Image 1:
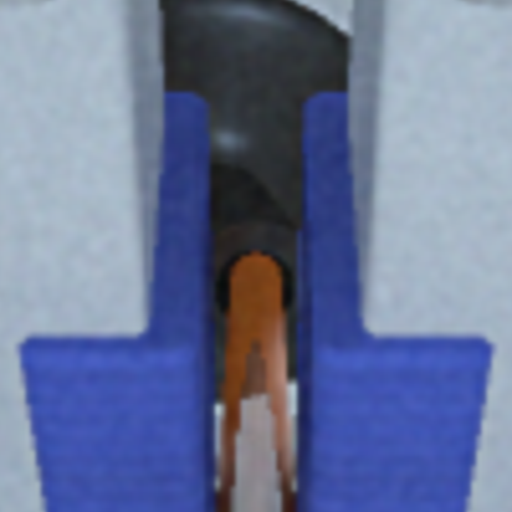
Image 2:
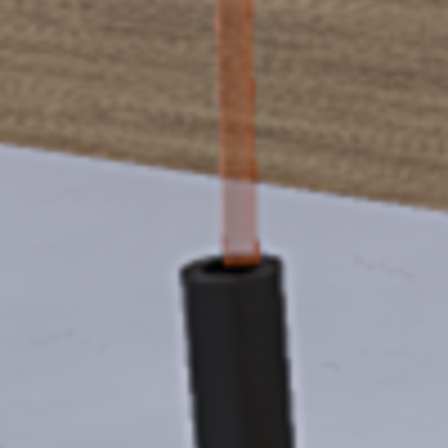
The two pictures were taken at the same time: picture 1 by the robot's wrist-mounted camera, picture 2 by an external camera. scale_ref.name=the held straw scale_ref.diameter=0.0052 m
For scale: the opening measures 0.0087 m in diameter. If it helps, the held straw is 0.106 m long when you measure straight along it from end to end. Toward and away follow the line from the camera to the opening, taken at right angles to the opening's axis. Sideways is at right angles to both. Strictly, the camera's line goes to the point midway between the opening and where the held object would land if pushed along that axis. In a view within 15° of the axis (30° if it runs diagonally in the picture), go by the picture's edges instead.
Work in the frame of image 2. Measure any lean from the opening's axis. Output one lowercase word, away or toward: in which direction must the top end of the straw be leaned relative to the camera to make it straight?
toward

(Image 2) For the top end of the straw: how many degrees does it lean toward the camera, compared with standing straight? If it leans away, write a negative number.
-9°

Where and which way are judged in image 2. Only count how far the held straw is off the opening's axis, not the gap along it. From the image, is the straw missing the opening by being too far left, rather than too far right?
No

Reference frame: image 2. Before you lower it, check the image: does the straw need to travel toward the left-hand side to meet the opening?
Yes

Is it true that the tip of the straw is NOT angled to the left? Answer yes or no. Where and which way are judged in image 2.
no

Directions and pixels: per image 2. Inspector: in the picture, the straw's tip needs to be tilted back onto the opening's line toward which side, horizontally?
Right

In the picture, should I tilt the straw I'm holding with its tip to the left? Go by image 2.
No
